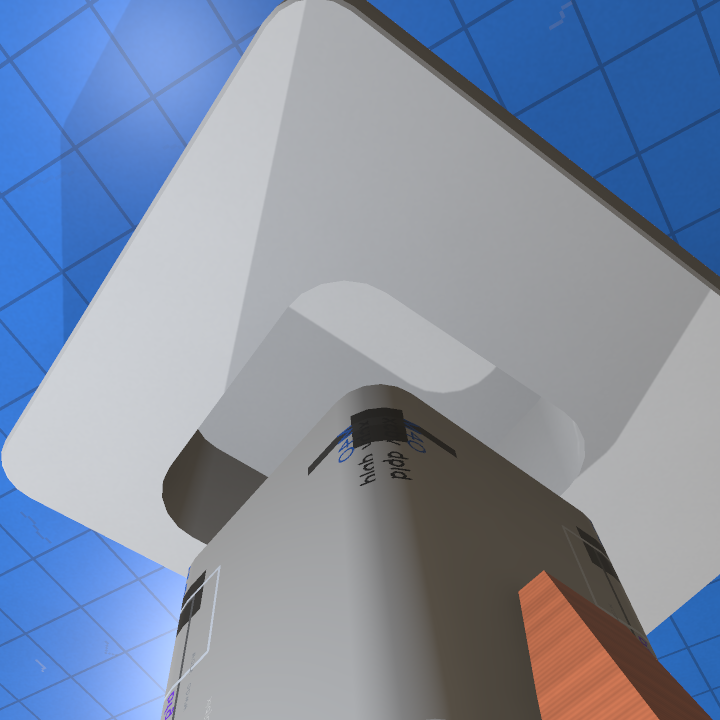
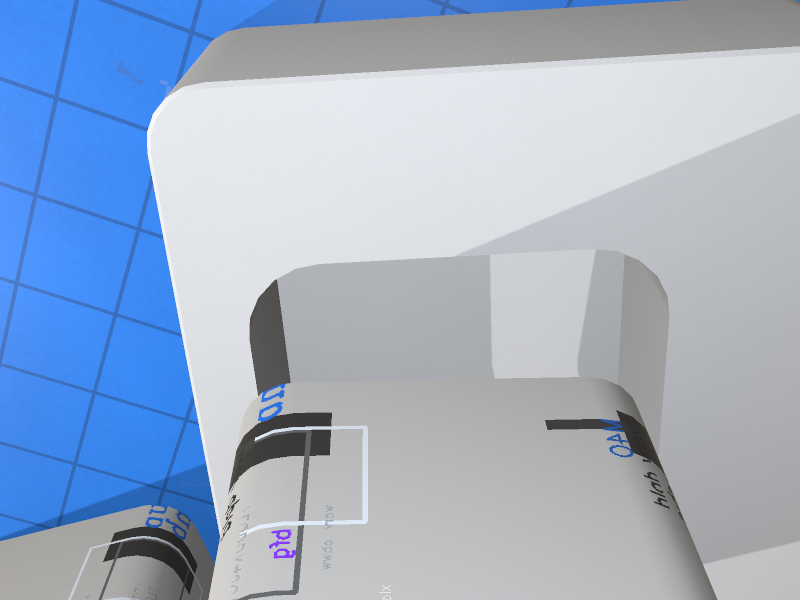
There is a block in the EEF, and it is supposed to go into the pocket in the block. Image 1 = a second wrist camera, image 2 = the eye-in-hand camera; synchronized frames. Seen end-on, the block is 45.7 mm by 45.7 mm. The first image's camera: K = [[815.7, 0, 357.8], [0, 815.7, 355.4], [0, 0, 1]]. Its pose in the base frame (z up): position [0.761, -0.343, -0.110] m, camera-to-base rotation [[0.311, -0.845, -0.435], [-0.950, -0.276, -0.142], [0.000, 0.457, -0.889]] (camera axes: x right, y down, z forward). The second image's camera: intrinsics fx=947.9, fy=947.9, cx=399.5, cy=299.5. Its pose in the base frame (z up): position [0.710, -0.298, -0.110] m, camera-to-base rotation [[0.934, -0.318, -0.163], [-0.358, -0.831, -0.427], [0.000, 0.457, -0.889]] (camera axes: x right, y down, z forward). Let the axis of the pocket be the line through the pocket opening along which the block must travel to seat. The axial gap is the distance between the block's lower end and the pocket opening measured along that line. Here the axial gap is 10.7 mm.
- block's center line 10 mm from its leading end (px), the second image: [443, 592]
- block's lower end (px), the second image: [438, 530]
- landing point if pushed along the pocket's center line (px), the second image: [435, 476]
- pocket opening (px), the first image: [370, 477]
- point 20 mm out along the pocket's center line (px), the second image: [472, 541]
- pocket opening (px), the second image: [462, 436]
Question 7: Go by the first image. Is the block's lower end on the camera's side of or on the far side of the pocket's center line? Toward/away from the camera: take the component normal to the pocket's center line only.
far side
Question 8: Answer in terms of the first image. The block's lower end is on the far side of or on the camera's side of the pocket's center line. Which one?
far side
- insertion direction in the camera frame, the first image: [0.00, -0.46, 0.89]
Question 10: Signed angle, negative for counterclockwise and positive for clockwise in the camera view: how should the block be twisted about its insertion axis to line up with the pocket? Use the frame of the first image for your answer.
-3°
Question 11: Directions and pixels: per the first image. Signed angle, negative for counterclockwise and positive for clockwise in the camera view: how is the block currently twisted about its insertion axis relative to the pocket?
3°
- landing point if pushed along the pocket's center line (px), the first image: [389, 512]
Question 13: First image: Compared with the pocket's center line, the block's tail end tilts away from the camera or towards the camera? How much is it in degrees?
0 degrees
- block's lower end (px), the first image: [391, 559]
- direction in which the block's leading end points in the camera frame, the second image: [-0.03, -0.50, 0.87]
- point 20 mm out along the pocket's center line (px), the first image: [372, 568]
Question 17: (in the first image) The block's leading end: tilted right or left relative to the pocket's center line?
left
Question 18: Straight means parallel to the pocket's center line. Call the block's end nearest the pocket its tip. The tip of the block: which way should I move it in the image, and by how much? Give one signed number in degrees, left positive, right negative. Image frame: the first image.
-3°
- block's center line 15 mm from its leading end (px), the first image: [402, 639]
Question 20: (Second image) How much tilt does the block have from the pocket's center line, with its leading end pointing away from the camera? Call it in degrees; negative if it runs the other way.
-3
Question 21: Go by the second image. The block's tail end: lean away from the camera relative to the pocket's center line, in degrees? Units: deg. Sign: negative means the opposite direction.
3
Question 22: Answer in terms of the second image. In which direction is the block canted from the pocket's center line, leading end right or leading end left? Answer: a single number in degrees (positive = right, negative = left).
-2
